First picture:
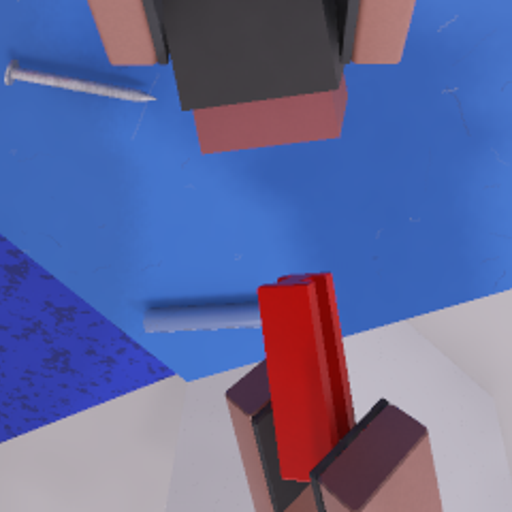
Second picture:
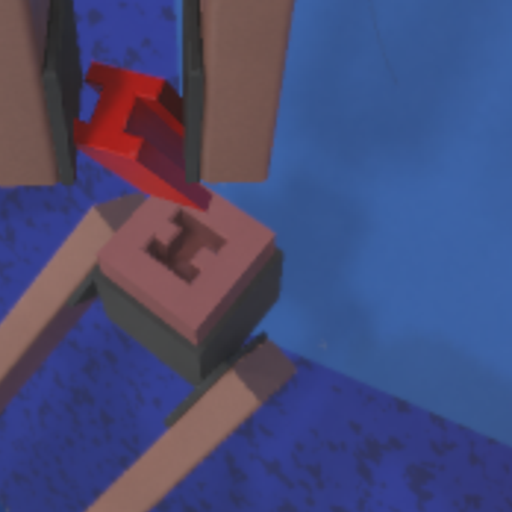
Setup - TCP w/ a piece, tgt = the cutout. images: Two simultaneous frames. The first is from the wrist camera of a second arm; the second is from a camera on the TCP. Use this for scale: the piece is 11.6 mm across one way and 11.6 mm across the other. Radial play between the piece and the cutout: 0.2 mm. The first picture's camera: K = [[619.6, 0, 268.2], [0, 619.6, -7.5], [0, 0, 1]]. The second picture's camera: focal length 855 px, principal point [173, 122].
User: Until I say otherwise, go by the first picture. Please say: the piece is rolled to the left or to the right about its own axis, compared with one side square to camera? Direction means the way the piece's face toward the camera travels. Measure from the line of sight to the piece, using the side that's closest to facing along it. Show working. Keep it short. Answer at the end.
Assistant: Across its leading end, its midline runs from [270, 280] to [319, 277]
Square to the camera, that would run from [267, 283] to [322, 274]
So it's rolled about 29° to the left
So: Left
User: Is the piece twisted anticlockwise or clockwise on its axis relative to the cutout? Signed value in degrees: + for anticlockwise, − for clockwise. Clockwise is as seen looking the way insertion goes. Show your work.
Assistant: Across its leading end, its midline runs from [270, 280] to [319, 277]
Matched to the cutout, that would run from [267, 282] to [322, 275]
So it's rolled about 16° anticlockwise
So: +16
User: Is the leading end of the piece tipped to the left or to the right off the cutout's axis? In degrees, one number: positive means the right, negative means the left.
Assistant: +3
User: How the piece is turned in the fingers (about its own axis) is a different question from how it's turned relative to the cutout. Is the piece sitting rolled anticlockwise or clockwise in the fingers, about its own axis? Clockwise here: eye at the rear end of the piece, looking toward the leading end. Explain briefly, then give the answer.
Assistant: Across its leading end, its midline runs from [270, 280] to [319, 277]
Square in the fingers, that would run from [277, 278] to [313, 279]
So it's rolled about 22° clockwise
So: Clockwise
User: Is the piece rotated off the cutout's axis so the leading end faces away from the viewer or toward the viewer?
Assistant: Away
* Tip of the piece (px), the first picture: [294, 279]
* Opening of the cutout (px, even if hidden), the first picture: [280, 123]
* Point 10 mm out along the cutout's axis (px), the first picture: [289, 170]
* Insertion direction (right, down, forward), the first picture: [-0.19, -0.98, -0.08]
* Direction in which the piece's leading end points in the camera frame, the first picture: [-0.15, -0.95, 0.28]
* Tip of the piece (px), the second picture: [187, 171]
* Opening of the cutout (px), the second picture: [185, 243]
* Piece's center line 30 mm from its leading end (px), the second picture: [122, 116]
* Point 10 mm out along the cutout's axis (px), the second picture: [183, 221]
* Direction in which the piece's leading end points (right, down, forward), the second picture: [0.32, 0.30, 0.90]
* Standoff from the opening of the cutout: 33.1 mm
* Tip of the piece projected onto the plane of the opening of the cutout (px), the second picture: [196, 255]
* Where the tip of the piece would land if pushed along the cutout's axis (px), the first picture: [264, 126]
